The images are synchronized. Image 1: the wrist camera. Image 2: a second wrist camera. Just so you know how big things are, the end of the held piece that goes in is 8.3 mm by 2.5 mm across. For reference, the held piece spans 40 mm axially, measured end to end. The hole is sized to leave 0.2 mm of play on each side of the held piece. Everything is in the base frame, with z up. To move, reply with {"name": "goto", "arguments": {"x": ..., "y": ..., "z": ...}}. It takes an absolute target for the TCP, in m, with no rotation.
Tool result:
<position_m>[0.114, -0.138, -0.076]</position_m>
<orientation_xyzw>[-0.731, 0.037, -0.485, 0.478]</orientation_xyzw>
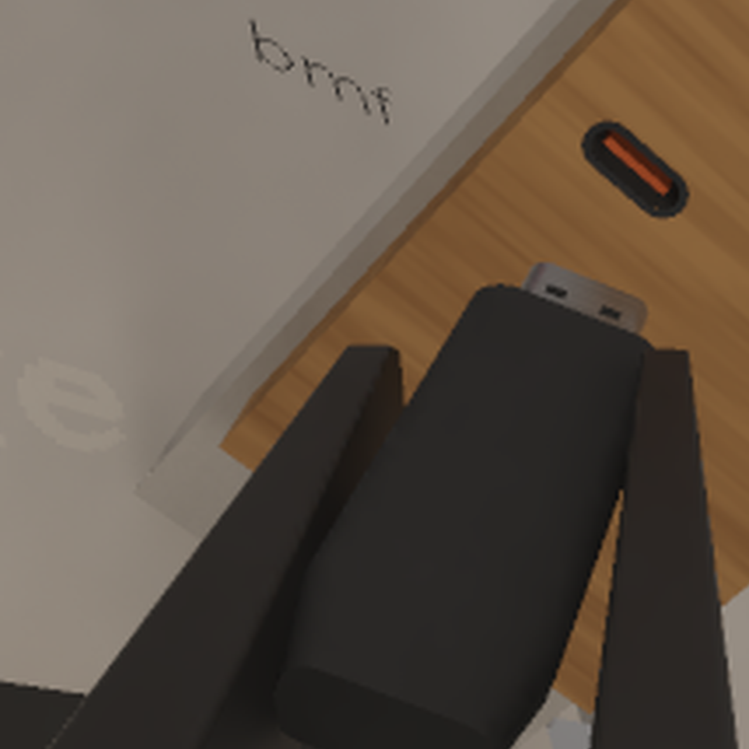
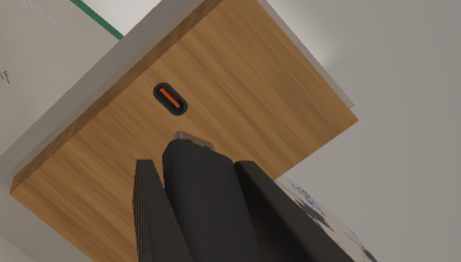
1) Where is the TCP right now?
[0.114, -0.138, -0.076]
